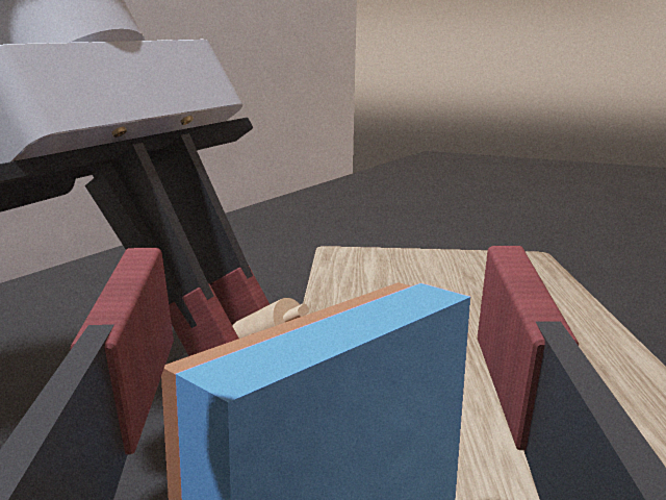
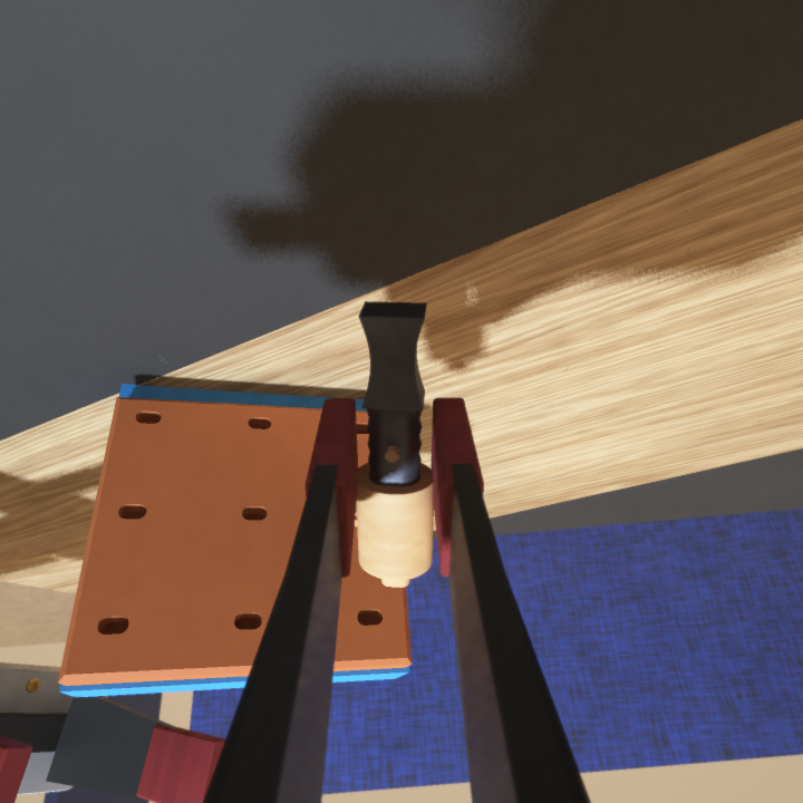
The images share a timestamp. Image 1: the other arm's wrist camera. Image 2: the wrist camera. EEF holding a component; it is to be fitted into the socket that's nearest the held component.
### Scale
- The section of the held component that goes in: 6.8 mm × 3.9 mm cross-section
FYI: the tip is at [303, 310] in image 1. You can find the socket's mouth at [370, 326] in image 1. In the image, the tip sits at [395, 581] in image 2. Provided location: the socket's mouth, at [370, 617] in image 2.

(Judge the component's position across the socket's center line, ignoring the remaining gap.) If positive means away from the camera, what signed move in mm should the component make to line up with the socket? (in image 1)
-1 mm
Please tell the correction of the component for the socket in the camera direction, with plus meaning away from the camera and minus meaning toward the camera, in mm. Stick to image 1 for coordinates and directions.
-1 mm
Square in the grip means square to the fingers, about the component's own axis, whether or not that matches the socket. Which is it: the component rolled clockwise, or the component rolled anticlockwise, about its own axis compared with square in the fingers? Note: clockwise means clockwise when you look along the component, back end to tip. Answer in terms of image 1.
clockwise
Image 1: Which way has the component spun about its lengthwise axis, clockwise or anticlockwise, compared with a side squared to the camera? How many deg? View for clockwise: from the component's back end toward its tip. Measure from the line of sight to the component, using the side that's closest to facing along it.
clockwise, 11°
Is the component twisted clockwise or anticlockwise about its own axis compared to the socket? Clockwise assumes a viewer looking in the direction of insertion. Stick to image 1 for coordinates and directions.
clockwise
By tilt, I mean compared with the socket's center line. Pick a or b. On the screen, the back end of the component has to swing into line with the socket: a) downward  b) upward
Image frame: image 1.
b
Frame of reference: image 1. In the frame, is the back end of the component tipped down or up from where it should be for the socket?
down
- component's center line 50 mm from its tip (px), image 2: [394, 394]
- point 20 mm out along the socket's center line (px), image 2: [385, 601]
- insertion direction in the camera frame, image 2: [-0.24, 0.50, 0.83]
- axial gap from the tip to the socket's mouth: 30 mm
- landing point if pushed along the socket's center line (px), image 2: [370, 607]
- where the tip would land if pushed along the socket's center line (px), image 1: [370, 334]
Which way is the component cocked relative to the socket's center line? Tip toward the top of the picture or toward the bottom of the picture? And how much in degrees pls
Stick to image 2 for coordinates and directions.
down, 31°
